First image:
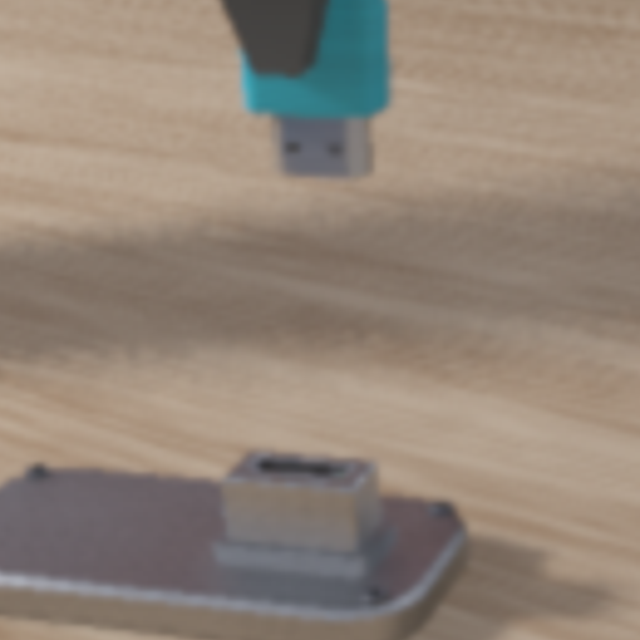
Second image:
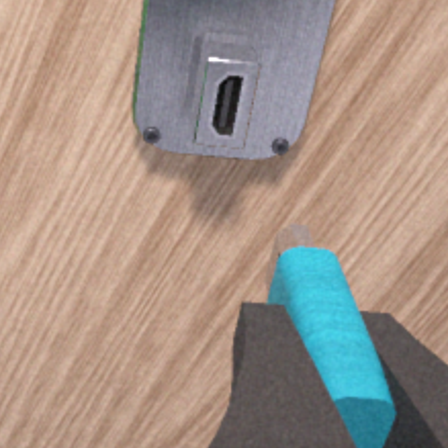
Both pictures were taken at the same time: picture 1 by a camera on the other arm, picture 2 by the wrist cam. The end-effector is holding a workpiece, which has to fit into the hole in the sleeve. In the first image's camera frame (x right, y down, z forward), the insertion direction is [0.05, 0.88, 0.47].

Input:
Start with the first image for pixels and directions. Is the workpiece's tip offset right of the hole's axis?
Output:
Yes
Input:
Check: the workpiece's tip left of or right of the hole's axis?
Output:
Right
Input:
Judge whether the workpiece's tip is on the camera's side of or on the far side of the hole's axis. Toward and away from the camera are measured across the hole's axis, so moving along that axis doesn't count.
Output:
Far side
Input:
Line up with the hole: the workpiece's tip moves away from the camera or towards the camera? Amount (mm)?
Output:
Towards, 2 mm
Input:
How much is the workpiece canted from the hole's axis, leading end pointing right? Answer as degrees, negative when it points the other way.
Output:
-1
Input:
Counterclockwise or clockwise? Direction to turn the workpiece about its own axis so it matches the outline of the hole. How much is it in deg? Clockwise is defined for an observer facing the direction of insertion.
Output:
0°
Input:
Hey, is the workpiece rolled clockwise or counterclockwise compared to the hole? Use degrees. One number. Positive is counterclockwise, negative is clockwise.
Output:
0
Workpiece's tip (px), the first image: (321, 174)
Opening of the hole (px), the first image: (299, 468)
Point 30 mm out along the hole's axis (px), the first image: (284, 272)
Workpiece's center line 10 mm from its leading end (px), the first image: (317, 102)
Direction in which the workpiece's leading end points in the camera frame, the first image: [0.05, 0.88, 0.47]
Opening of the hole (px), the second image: (226, 105)
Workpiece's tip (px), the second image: (283, 257)
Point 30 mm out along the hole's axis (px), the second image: (248, 184)
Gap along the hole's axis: 43 mm
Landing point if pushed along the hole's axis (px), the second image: (243, 127)
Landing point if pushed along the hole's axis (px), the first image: (341, 459)
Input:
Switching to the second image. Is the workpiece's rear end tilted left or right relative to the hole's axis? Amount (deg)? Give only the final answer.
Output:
0°
